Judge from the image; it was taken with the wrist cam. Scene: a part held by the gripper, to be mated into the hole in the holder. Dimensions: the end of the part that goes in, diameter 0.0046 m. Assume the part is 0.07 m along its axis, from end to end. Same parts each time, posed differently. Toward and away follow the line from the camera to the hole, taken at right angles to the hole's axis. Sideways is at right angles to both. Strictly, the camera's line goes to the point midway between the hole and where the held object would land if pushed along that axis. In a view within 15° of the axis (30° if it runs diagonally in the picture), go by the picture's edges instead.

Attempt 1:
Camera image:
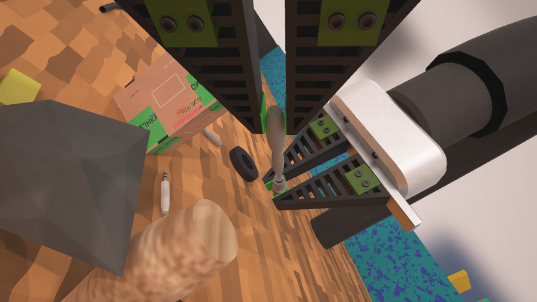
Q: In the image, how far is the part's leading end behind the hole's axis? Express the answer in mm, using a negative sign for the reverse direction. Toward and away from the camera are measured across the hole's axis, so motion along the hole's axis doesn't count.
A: 0.0
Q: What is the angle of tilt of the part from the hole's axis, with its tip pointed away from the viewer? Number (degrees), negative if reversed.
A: 0
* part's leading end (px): (279, 178)
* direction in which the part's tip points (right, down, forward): [0.06, 0.53, 0.84]

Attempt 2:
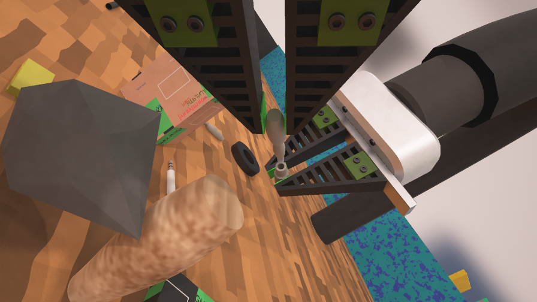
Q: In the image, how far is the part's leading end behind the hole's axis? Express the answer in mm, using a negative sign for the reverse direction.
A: 1.8
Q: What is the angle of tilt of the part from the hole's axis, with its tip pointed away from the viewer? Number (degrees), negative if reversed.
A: 13
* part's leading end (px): (280, 159)
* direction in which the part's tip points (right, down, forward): [0.08, 0.32, 0.94]

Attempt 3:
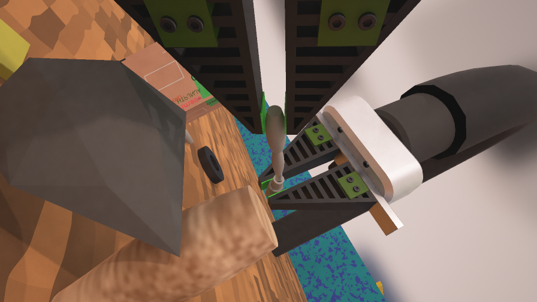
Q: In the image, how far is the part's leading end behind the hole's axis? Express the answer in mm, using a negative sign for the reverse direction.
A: -3.5
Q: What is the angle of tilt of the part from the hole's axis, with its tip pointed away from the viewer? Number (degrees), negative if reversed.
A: 7
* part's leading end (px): (279, 178)
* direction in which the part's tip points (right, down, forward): [0.06, 0.53, 0.84]

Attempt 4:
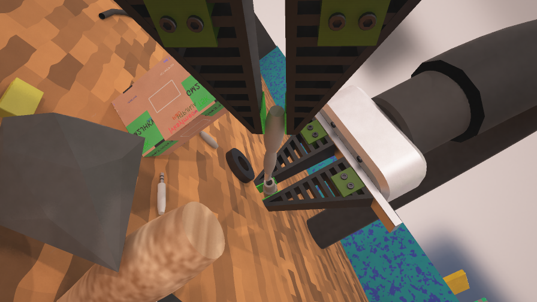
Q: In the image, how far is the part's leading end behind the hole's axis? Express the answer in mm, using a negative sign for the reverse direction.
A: -2.3
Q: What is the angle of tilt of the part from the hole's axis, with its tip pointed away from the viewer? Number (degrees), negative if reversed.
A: 1
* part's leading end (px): (267, 178)
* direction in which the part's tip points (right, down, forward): [-0.07, 0.53, 0.85]
